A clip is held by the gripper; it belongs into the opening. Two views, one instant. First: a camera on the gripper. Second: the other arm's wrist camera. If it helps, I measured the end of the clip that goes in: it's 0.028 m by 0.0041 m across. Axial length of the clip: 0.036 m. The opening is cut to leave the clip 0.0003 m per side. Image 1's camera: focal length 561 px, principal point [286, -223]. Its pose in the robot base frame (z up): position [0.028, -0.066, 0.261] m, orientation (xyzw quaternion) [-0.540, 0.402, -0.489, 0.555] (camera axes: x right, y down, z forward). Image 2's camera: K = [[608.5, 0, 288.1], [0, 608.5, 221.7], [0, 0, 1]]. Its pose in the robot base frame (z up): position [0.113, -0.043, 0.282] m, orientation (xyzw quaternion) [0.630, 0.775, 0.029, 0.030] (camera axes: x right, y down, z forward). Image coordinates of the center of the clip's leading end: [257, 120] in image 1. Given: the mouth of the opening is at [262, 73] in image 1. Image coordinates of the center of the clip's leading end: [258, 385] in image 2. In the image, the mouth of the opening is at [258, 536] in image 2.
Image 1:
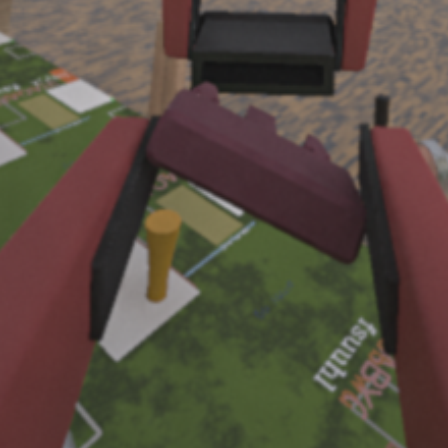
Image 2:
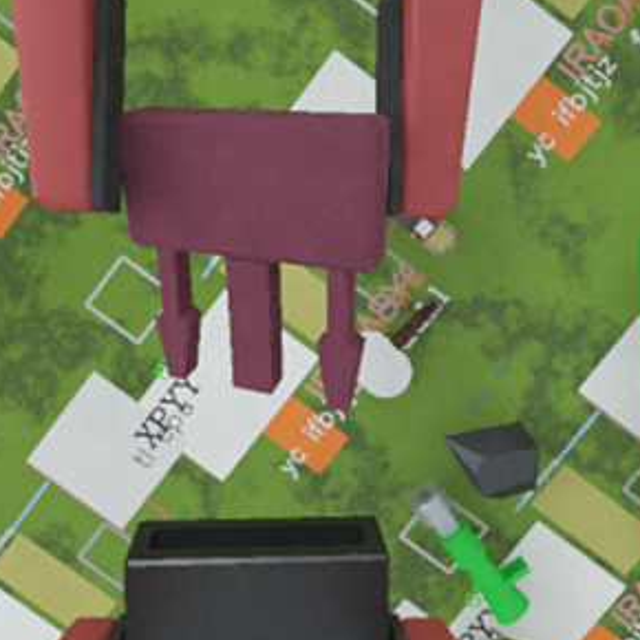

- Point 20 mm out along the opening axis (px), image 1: [258, 119]
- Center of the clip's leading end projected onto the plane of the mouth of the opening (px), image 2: [258, 536]
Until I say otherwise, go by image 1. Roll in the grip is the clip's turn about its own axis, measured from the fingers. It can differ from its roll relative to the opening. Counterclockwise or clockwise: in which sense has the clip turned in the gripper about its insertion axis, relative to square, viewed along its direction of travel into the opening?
Clockwise
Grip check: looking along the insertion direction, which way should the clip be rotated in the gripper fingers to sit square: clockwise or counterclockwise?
Counterclockwise
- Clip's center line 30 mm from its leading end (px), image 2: [248, 161]
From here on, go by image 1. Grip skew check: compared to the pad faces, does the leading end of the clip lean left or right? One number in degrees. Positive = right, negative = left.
-3
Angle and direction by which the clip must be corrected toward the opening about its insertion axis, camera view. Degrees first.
23° counterclockwise
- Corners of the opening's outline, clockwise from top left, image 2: [153, 528], [361, 524], [367, 544], [146, 550]
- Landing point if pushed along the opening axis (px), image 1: [262, 73]
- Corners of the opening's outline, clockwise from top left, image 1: [201, 61], [324, 64], [323, 86], [200, 82]
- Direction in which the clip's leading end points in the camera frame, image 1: [-0.04, 0.32, 0.94]
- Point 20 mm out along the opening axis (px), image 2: [258, 390]
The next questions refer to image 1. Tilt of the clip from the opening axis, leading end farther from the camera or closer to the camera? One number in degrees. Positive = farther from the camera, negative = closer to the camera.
+15
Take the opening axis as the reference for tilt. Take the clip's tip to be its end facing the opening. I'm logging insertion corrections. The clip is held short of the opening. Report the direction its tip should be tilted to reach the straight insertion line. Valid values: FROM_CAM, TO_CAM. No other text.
TO_CAM
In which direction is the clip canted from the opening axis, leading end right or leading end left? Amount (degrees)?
Left, 1 deg
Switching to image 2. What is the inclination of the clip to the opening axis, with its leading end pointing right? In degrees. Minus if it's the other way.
+2
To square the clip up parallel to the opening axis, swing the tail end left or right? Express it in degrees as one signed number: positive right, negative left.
+2
